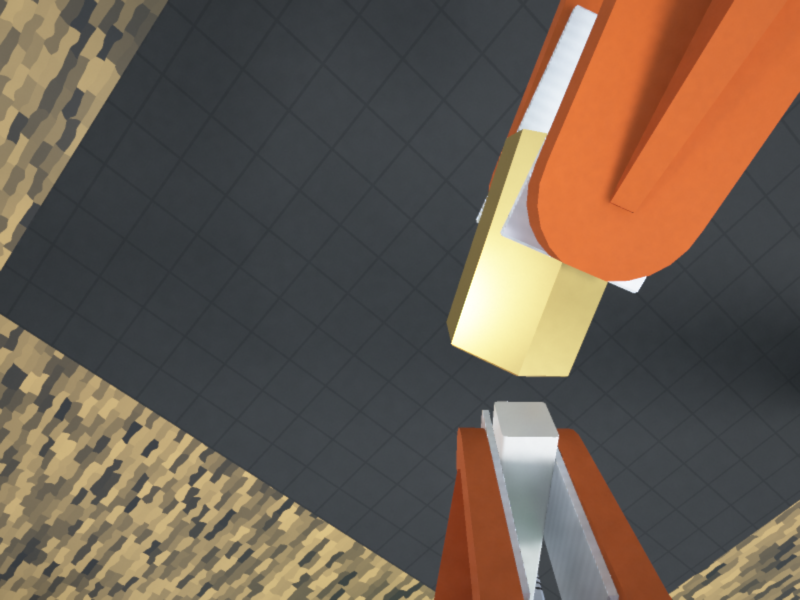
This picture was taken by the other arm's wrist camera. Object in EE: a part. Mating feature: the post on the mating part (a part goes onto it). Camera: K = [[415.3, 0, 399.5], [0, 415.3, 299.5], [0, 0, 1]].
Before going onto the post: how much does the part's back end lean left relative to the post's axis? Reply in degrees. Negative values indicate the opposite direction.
-14
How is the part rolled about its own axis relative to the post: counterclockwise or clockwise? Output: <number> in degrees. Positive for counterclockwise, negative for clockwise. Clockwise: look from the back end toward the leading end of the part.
0
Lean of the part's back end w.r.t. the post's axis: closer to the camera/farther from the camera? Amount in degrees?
Farther, 13°
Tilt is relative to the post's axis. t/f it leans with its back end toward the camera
false
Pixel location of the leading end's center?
(502,348)
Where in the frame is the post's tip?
(524,418)
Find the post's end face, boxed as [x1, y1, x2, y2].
[493, 401, 559, 437]
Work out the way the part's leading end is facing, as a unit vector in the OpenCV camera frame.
[-0.27, 0.93, 0.26]
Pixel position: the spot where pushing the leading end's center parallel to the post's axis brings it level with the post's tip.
(496,418)
